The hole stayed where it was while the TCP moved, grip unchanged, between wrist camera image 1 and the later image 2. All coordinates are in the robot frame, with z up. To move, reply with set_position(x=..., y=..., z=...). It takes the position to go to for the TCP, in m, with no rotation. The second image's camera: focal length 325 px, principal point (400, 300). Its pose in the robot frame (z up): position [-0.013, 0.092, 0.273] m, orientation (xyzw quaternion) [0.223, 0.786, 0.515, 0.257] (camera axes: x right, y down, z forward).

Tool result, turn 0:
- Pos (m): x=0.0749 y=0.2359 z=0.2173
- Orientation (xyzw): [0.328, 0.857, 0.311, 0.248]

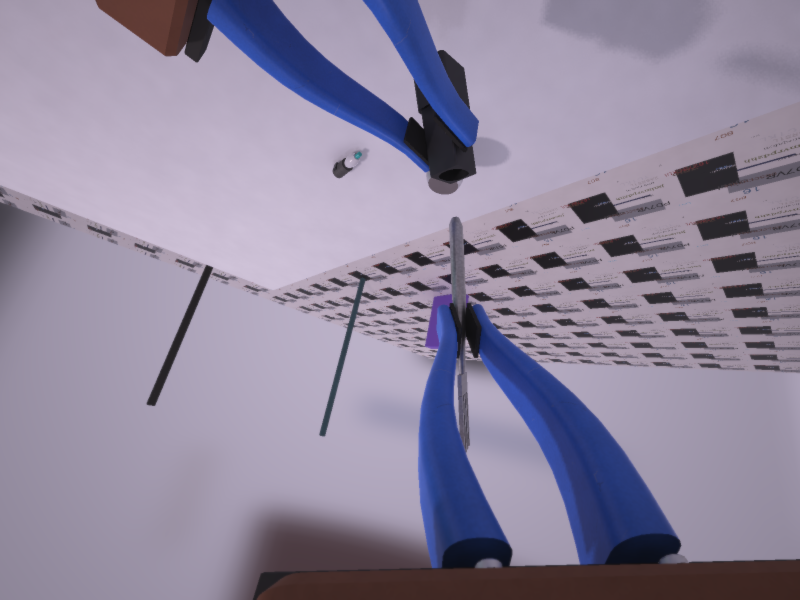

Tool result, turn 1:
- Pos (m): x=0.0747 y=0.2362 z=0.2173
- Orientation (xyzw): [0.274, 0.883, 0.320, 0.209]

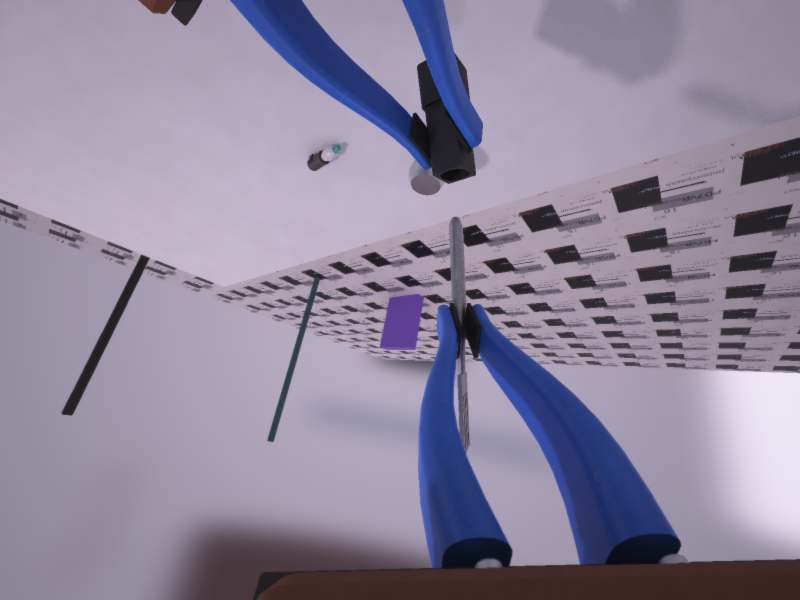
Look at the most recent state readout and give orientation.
[0.274, 0.883, 0.320, 0.209]
